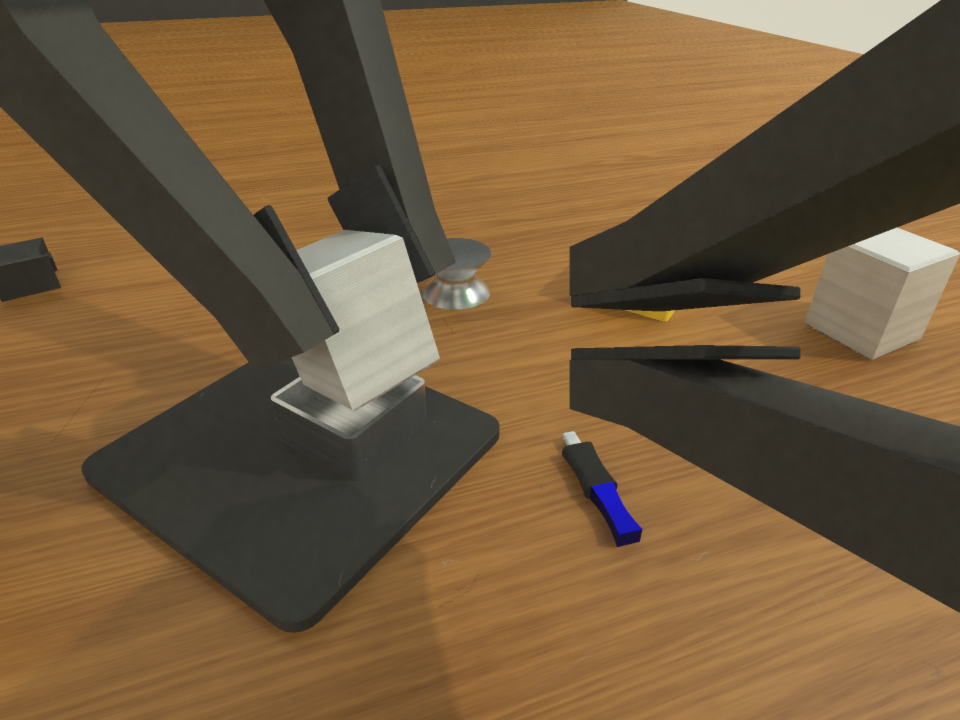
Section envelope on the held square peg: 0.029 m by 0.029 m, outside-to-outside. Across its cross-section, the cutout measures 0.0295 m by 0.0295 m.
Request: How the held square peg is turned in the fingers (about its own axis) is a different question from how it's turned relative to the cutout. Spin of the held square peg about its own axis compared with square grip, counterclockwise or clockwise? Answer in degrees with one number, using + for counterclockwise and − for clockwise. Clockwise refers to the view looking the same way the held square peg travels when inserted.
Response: -14
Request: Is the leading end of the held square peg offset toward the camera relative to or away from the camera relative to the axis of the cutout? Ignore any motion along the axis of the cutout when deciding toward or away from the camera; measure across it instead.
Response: toward
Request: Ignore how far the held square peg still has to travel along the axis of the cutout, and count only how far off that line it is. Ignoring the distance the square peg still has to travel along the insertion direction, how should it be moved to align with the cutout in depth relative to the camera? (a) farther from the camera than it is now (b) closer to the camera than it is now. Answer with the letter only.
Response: a
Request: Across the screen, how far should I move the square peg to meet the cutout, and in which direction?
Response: 6.8 mm to the left
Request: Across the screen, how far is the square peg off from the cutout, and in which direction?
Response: 6.8 mm to the right
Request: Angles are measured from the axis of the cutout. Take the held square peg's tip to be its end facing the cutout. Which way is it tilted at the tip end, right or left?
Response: right
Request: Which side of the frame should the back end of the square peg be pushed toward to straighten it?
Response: Right
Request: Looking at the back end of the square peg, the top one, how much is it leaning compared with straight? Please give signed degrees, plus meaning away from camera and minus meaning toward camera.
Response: +11°
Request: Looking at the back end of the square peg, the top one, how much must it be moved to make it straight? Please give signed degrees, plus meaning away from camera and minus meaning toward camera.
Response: -11°
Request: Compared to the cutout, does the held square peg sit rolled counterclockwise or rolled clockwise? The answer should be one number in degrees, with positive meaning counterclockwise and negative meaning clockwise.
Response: -14
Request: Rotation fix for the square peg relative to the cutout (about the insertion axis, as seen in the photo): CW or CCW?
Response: CCW
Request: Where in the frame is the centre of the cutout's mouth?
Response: (349, 389)
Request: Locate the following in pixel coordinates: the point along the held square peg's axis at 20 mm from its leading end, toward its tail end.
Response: (348, 311)
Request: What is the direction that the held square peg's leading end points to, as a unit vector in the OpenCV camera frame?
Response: [0.24, 0.87, 0.44]
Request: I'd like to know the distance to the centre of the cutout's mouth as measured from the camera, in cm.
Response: 19.3 cm
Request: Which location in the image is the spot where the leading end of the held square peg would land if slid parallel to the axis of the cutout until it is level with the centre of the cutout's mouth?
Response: (373, 392)
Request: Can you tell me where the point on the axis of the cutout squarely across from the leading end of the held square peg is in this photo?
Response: (346, 372)
